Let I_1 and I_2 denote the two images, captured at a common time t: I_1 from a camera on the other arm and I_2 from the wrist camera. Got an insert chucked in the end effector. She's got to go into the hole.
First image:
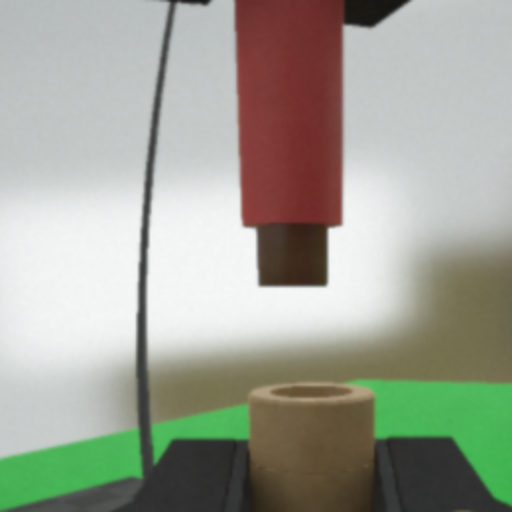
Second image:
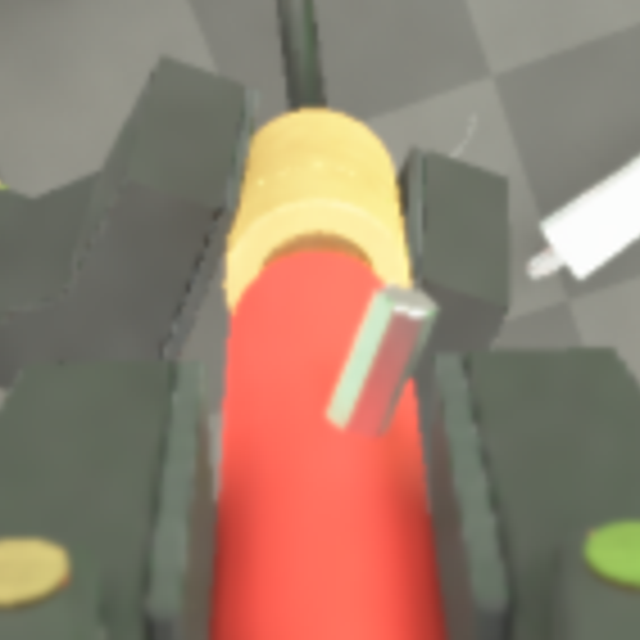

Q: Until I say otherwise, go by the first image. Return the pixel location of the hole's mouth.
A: (311, 391)
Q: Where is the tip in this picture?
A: (293, 287)
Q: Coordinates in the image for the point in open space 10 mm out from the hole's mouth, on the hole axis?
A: (310, 309)
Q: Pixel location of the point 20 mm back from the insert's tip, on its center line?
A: (290, 116)
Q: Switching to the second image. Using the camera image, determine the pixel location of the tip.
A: (315, 290)
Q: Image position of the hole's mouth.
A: (317, 287)
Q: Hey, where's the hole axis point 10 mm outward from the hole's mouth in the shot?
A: (319, 338)
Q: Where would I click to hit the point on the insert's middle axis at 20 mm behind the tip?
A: (319, 413)
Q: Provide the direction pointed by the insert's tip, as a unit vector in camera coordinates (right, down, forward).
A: [-0.01, -0.50, 0.87]
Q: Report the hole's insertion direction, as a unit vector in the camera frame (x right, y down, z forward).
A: [-0.01, -0.50, 0.87]
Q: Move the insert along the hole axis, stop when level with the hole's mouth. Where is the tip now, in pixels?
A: (313, 228)
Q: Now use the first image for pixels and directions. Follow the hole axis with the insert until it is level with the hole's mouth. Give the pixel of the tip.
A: (294, 385)
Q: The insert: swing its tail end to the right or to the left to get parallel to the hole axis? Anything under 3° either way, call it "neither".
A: neither
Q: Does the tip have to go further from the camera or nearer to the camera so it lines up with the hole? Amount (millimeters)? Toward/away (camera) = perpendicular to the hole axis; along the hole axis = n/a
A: 5 mm nearer
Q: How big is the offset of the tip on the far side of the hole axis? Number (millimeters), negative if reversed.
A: 5
